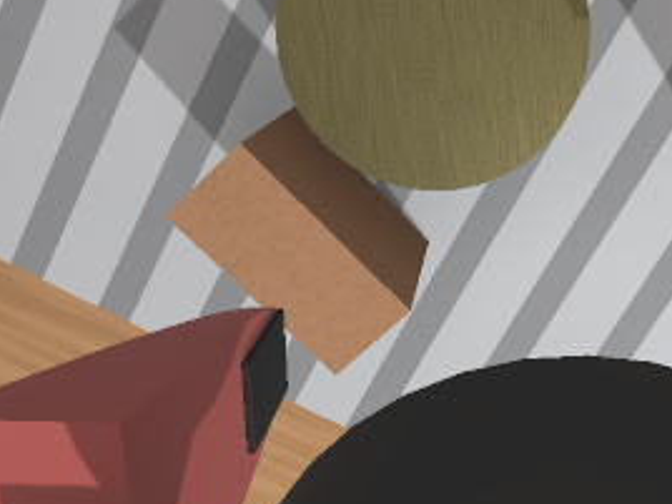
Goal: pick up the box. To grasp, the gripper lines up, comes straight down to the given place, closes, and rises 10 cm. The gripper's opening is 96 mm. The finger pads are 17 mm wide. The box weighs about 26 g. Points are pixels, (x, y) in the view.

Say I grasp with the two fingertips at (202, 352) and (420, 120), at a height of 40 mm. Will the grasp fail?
No.
